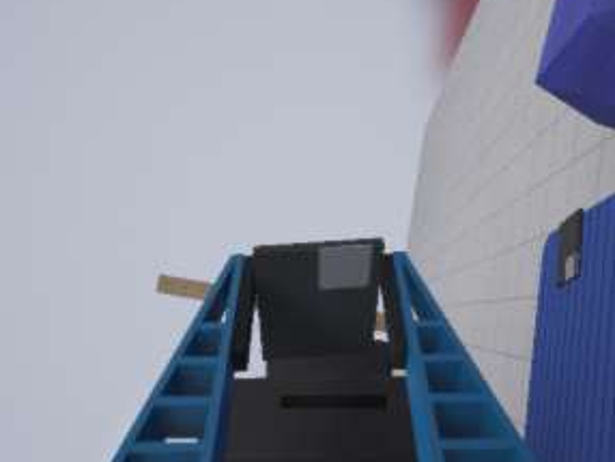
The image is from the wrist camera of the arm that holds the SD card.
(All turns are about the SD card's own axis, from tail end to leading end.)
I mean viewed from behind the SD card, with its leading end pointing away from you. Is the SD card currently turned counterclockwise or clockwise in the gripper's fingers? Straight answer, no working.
counterclockwise
